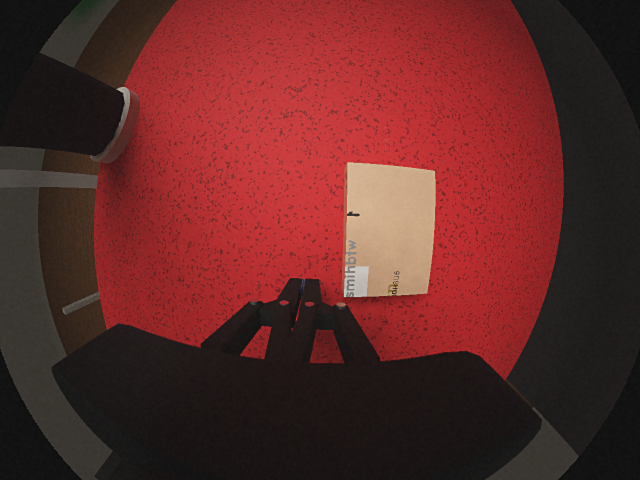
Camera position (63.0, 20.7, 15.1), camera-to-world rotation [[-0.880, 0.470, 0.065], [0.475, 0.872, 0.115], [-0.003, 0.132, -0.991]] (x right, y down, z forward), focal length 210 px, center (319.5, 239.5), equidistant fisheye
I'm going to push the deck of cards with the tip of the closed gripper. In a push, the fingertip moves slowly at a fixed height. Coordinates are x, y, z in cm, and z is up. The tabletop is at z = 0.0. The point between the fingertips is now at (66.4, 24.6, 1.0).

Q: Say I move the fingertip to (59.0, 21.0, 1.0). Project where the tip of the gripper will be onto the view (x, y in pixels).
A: (374, 187)

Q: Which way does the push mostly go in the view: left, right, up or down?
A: up

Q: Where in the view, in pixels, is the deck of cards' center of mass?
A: (389, 231)

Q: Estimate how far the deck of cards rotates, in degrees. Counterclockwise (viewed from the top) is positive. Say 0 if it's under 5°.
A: -23

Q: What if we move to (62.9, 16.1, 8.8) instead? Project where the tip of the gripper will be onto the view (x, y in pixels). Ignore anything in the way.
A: (259, 95)

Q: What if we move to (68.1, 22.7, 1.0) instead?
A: (270, 271)
